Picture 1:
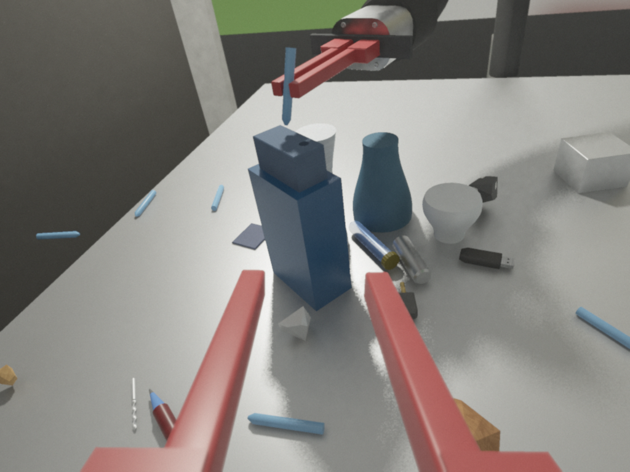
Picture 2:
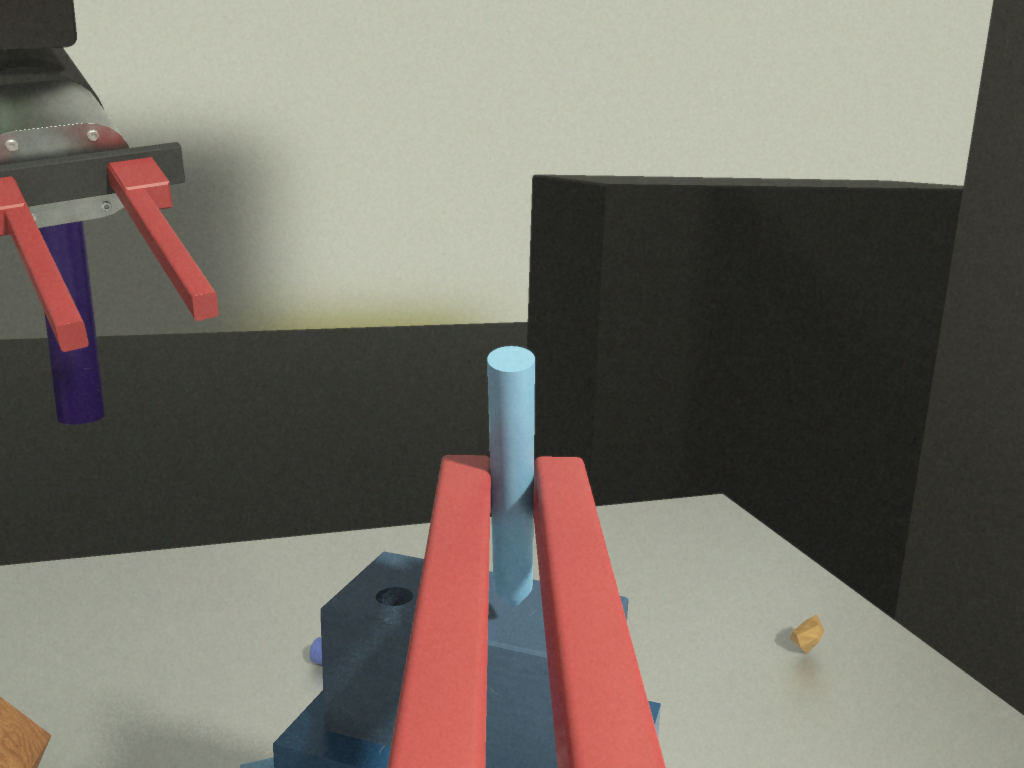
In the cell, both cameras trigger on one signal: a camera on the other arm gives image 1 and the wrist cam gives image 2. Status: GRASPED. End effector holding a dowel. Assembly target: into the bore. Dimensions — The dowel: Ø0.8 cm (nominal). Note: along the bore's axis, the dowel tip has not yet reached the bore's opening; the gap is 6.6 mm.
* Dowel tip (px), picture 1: (286, 125)
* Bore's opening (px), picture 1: (304, 143)
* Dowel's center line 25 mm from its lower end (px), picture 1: (288, 93)
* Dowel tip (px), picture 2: (513, 601)
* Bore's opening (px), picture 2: (394, 596)
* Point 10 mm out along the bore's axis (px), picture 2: (394, 555)
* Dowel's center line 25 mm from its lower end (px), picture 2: (512, 510)
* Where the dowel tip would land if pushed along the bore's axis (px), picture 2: (512, 629)
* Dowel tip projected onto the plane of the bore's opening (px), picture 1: (287, 132)

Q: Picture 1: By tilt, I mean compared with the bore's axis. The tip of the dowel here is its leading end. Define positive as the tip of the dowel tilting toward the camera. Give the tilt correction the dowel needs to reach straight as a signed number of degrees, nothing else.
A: -14

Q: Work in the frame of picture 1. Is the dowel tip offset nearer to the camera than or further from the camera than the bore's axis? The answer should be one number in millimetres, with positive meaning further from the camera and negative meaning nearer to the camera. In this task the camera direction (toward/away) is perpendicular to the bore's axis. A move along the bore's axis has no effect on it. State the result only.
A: 26.3

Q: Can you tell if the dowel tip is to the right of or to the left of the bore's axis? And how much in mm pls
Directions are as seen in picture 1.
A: Left, 12.1 mm

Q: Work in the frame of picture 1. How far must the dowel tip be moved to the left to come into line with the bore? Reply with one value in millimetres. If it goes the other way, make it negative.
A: -12.1

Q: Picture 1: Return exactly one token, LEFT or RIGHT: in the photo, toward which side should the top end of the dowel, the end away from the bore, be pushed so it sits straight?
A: LEFT

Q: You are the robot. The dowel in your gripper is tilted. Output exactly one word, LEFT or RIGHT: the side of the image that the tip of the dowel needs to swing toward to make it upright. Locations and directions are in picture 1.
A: RIGHT
